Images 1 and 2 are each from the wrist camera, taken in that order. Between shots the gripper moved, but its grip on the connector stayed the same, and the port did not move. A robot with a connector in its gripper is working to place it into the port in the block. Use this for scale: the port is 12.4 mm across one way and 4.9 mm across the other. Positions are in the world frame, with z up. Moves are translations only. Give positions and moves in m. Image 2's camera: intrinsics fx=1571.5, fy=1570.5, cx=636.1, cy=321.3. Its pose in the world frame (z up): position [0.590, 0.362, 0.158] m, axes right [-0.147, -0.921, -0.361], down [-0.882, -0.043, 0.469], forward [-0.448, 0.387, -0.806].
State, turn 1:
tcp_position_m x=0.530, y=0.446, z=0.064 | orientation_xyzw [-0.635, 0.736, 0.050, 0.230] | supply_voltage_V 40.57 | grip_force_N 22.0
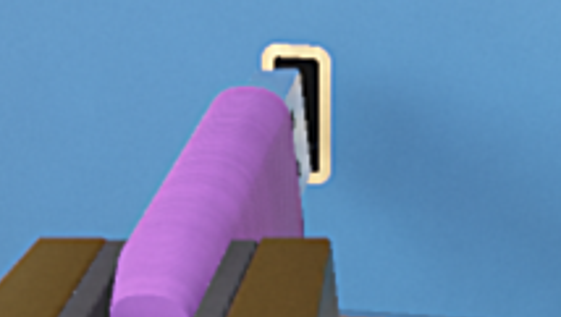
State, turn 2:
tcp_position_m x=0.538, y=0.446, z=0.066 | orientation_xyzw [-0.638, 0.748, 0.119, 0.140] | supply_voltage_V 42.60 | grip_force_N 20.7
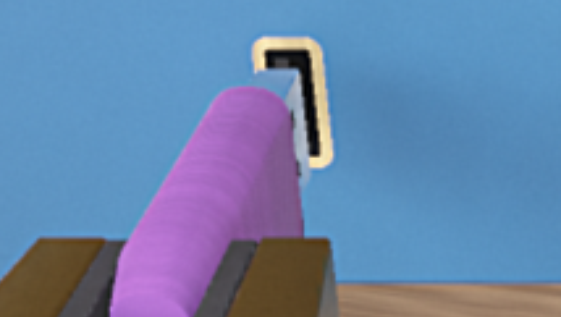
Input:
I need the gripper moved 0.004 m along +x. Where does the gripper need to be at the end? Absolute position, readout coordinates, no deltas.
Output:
x=0.542, y=0.446, z=0.066

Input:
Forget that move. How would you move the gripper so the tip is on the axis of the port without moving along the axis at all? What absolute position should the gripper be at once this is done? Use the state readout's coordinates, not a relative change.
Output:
x=0.538, y=0.446, z=0.066
